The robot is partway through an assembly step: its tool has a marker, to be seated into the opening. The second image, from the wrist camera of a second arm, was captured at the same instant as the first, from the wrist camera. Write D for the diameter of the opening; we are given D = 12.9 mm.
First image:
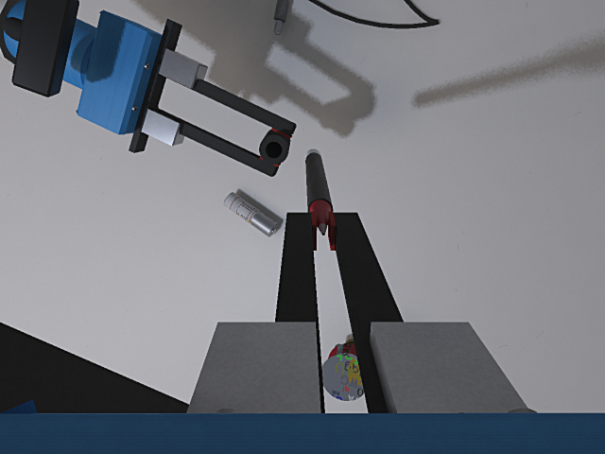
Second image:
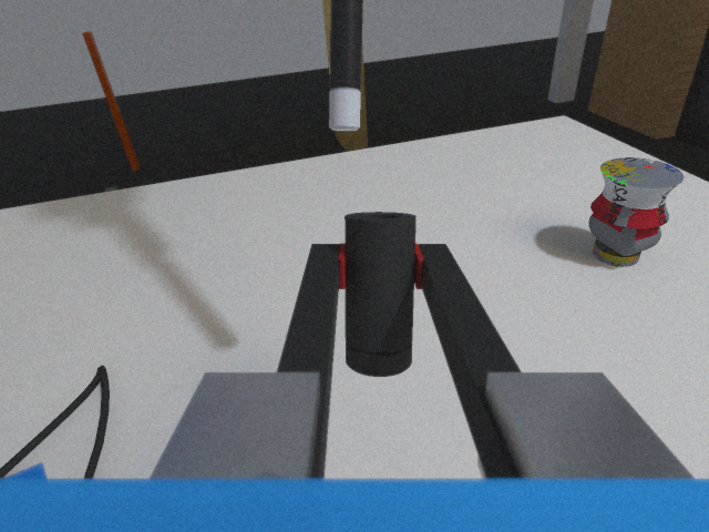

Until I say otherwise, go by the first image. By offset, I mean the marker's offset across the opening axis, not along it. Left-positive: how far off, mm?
-30.1 mm
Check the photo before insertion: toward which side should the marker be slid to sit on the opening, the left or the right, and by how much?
The left, 30.1 mm
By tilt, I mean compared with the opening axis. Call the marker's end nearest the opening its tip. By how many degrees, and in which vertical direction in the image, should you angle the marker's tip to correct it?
2° down
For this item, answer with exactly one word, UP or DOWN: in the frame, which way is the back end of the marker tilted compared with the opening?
DOWN
